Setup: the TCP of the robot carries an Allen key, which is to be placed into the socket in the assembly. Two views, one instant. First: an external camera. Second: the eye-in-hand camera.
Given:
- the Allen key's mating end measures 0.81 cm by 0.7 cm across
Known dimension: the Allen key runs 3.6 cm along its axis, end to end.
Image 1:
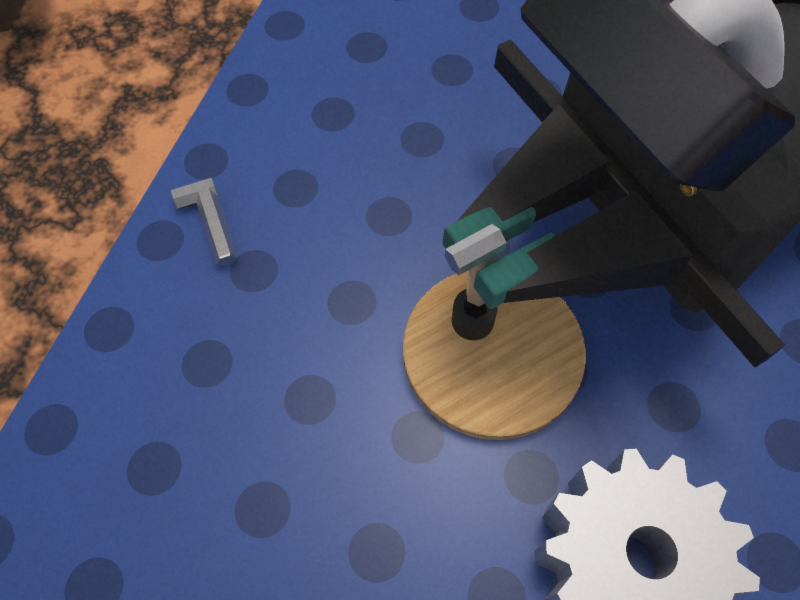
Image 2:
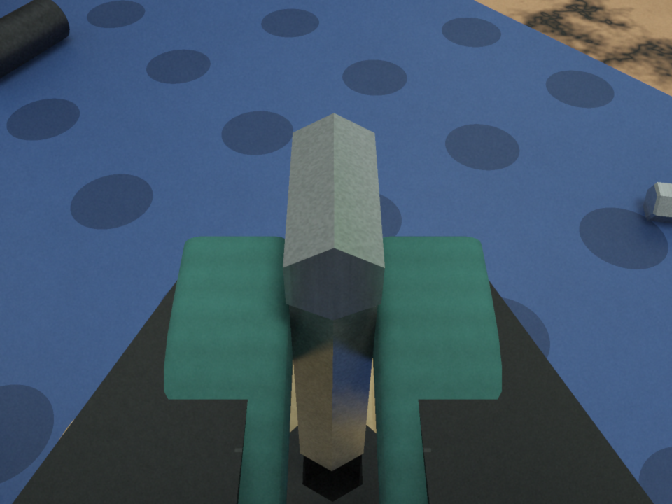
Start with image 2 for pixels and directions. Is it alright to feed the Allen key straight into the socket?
Yes. It's lined up and straight, so push it straight in.
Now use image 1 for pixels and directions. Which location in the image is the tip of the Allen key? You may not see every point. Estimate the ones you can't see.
x=477, y=295
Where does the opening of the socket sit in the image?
x=475, y=307
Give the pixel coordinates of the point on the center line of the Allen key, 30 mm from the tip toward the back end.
x=485, y=247
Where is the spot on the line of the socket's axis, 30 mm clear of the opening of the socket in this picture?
x=483, y=261
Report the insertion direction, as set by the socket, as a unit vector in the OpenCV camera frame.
[0.01, 0.44, 0.90]
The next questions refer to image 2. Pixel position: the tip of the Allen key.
x=331, y=438
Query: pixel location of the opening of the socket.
x=332, y=467
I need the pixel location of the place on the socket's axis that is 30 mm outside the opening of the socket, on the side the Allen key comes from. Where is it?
x=332, y=326
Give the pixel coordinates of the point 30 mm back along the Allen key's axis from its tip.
x=333, y=263
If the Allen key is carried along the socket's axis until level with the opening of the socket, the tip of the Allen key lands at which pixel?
x=331, y=468
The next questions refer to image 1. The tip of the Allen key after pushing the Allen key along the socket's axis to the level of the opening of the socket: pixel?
x=475, y=307
